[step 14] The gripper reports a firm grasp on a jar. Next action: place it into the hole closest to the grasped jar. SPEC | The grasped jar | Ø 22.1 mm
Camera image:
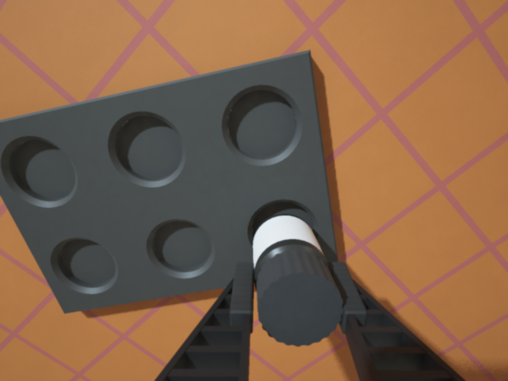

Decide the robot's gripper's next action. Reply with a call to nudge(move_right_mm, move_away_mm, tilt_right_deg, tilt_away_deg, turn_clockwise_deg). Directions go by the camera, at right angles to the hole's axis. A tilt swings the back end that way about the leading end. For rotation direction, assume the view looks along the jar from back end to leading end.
nudge(0.4, -1.6, -3, 6, 0)
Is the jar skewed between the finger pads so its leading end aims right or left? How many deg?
Left, 2 deg
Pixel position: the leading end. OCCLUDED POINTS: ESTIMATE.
(282, 239)
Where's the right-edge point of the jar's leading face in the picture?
(307, 236)
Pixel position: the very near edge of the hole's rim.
(279, 204)
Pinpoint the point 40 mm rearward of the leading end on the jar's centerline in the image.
(299, 306)
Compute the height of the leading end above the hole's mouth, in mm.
3.1 mm
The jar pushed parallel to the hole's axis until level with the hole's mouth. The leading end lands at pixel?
(282, 235)
